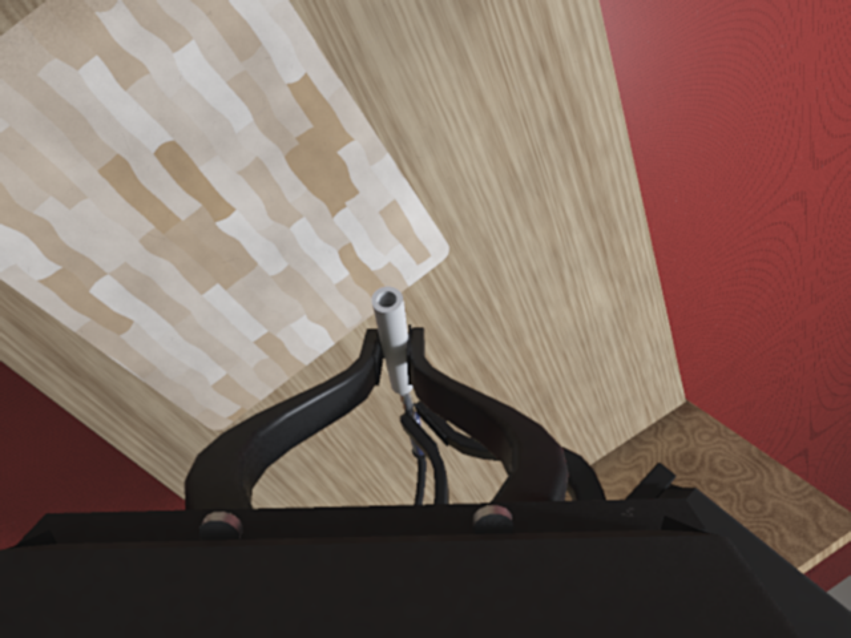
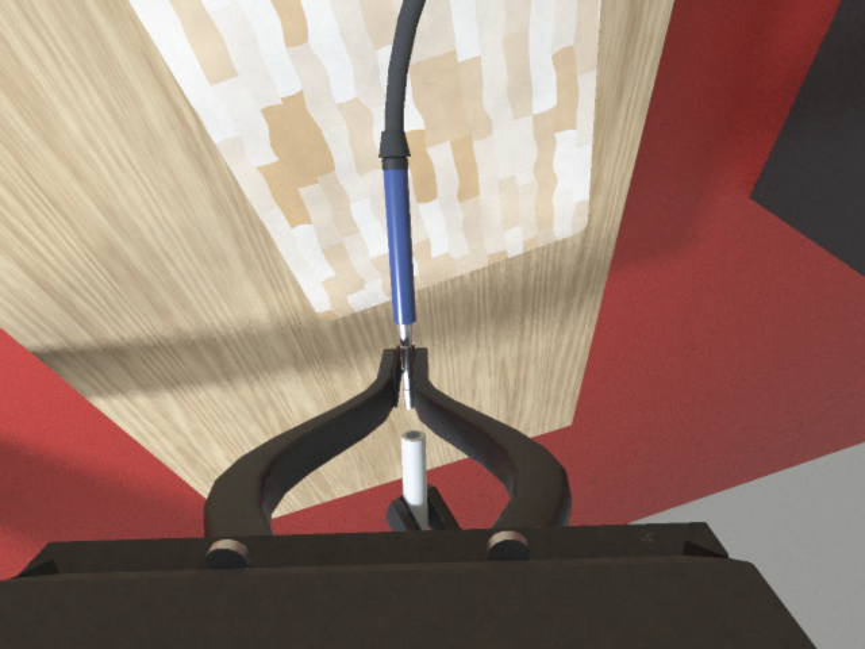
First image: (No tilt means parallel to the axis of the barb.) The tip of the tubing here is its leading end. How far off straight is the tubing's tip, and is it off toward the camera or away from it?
2°, away from the camera
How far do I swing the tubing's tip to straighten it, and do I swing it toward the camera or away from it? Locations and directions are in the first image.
2°, toward the camera
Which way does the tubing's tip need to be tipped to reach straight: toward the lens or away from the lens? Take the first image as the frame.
Toward the lens, by 2°.
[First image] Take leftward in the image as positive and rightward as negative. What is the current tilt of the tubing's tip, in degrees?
2°
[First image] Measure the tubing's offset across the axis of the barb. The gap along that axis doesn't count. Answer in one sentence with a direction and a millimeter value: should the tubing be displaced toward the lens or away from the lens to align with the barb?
It should be displaced 1.3 mm away from the lens.
